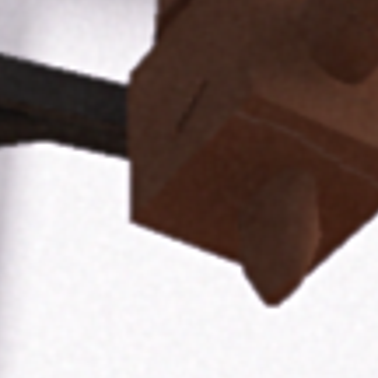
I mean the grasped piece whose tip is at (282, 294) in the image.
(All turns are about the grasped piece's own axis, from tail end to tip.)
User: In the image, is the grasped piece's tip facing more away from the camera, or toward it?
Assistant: toward
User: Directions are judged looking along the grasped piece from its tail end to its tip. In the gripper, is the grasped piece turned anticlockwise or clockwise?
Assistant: anticlockwise
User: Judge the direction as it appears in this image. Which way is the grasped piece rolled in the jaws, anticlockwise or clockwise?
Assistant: clockwise
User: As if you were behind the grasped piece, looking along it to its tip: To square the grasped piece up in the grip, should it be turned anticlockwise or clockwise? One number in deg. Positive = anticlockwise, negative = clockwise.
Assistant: -11
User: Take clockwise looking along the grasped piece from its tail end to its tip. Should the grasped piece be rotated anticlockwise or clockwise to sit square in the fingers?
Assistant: clockwise
